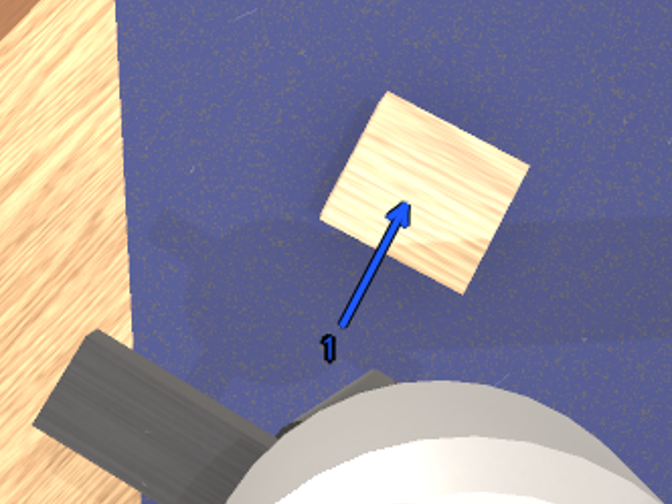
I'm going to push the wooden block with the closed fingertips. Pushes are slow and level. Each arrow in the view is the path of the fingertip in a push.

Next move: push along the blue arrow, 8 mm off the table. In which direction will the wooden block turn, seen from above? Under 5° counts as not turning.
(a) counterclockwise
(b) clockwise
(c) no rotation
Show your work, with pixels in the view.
The push goes from [343, 324] to [404, 206].
In the view, it goes mostly up.
The center of mass is at [417, 190]. Projected to the push's height, it's at [412, 189].
The push's line passes through the center of mass.
Pushing up, through the center of mass, slides it with almost no turn.
Answer: c
